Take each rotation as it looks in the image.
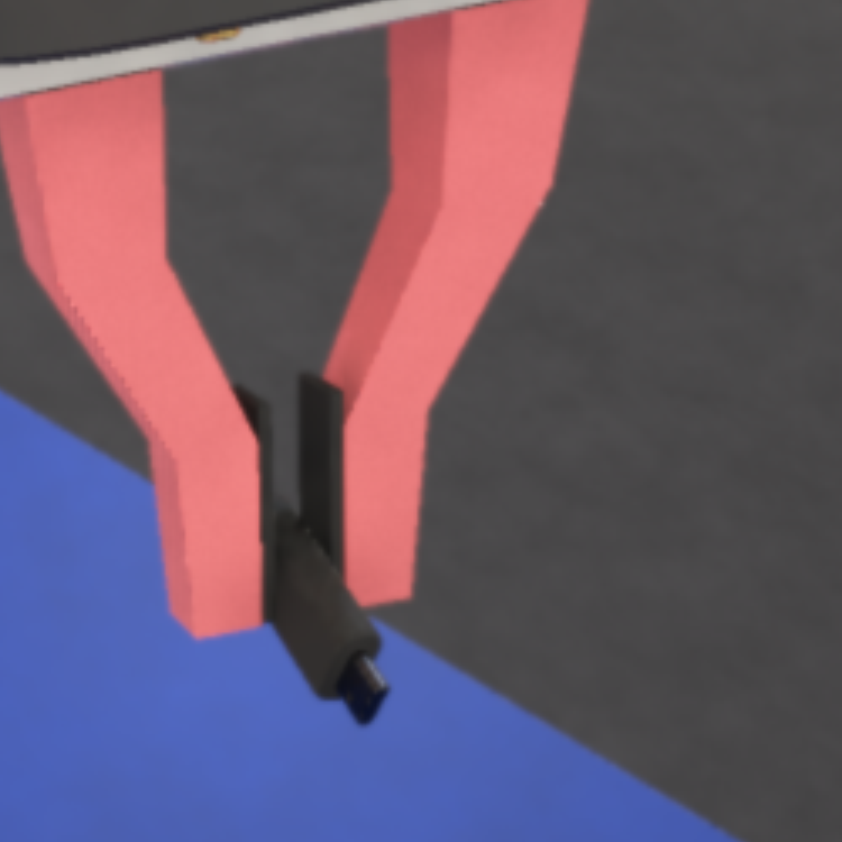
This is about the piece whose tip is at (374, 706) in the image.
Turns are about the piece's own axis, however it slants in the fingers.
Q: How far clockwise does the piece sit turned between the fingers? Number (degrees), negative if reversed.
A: 9.8
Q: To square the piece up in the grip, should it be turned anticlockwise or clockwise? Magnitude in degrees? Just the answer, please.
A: 9.8 deg anticlockwise
